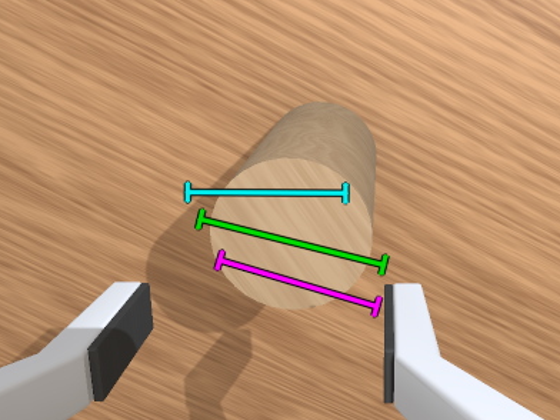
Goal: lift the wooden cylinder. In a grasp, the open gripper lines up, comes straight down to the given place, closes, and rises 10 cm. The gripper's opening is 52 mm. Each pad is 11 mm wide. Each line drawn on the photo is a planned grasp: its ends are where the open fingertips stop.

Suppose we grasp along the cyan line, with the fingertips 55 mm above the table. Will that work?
No.
